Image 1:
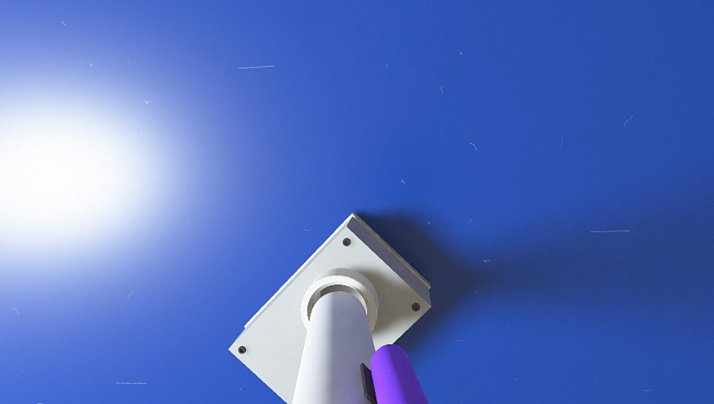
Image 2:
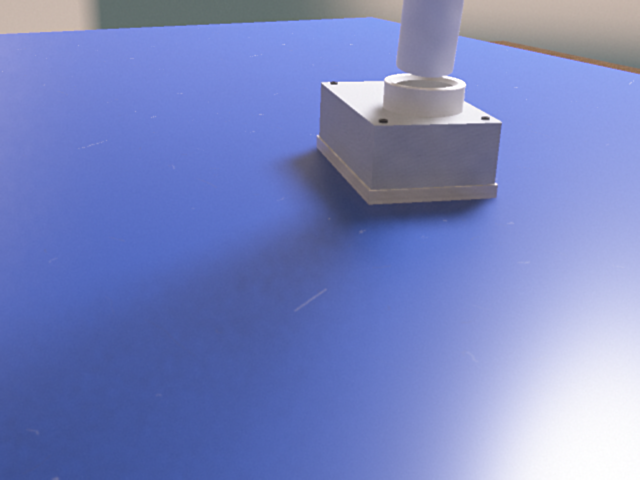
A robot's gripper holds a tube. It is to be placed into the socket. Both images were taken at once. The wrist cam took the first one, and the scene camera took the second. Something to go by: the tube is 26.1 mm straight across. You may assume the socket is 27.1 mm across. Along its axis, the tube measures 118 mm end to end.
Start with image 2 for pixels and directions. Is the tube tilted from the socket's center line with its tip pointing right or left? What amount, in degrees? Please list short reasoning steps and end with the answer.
Tip at [424, 66]
20 mm back along its center line: [430, 23]
If it were straight, that would be at [428, 21]
The difference has a component of 2.6 px right
At about 2.27 px/mm, that's 2.6 / 2.27 = 1.1 mm
Its back end leans asin(1.1 / 20) = 3° that way, so its tip points left
Answer: 3 deg left

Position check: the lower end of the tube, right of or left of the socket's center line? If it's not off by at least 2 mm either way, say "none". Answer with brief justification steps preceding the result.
Tip at [424, 66], socket at [424, 81]
Gap along the axis ≈ 6.8 mm
Pushed straight in, it lands at [423, 81]
Its miss has a component of 1.5 px left
Scale that way ≈ 2.2 px/mm
Offset = 1.5 / 2.2 = 0.7 mm
Answer: none

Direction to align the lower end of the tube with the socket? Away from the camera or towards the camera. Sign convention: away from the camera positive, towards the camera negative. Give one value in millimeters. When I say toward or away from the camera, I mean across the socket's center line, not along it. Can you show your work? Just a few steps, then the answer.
Image 2: tip at [424, 66], socket at [424, 81]
Image 1: tip at [338, 319], socket at [338, 312]
Let g be the gap along the axis, d the offset away from image 2's camera, and s the offset to the right in image 2
s ≈ -0.7 mm
In image 2 it looks 6.5 mm out along the axis: 0.98 g + 0.18 d = 6.5
In image 1 it looks 1.0 mm across the axis (right is positive): -0.71 d - 0.7 s = 1.0
Solving: g = 6.8 mm, d = -0.7 mm
Answer: 0.7

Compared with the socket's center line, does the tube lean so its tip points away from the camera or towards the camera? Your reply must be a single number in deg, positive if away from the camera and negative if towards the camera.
11
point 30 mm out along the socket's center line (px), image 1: [328, 341]
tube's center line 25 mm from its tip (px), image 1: [339, 336]
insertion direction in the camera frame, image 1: [0.10, -0.15, 0.98]
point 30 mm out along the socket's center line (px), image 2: [430, 13]
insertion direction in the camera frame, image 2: [-0.04, 0.93, 0.38]
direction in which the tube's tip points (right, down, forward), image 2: [-0.07, 0.83, 0.55]
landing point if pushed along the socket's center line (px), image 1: [340, 313]
